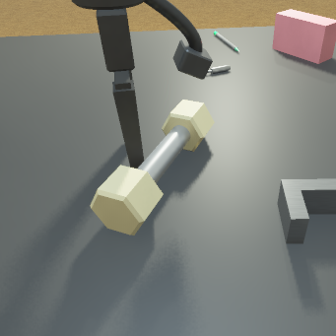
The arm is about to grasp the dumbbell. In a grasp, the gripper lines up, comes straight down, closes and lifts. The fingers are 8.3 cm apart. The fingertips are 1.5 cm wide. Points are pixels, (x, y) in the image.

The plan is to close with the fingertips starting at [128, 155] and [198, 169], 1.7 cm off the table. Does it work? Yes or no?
Yes
